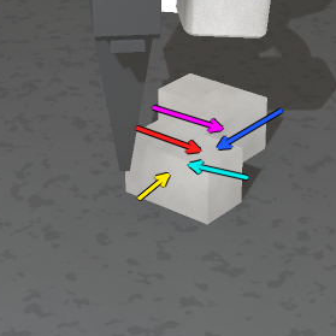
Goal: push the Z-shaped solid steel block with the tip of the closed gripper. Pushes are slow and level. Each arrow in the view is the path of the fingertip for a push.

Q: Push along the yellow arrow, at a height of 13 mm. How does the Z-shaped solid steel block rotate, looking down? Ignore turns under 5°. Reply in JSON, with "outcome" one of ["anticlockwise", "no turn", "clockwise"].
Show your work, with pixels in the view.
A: The push goes from (139, 198) to (167, 175).
In the view, it goes mostly right.
The center of mass is at (198, 143). Projected to the push's height, it's at (198, 148).
The push's line passes through the center of mass.
Pushing right, through the center of mass, slides it with almost no turn.
Answer: {"outcome": "no turn"}
